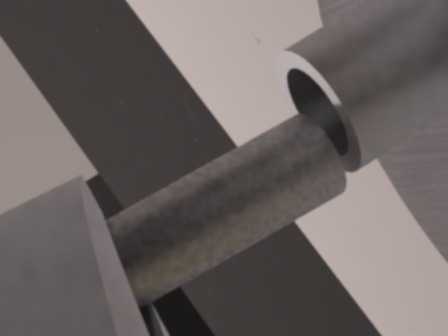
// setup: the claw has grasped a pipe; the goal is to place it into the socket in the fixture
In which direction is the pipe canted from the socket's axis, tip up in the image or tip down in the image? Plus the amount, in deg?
Down, 2°

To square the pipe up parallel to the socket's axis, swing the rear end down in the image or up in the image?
Down

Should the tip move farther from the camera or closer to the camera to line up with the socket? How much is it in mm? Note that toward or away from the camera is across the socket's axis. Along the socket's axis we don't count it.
Closer, 2.6 mm

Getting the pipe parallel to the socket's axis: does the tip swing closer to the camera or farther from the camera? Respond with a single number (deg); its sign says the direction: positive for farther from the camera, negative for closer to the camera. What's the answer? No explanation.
-3

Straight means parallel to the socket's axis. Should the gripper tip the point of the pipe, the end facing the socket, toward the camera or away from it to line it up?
Toward the camera

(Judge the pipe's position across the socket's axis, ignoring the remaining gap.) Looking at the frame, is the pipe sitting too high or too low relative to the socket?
Too low
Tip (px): [318, 154]
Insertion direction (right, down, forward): [0.85, -0.52, 0.07]
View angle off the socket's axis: 71°
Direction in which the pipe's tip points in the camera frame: [0.87, -0.48, 0.12]
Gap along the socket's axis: 2.1 mm
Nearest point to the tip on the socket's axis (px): [304, 120]
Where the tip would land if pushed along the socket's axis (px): [331, 146]
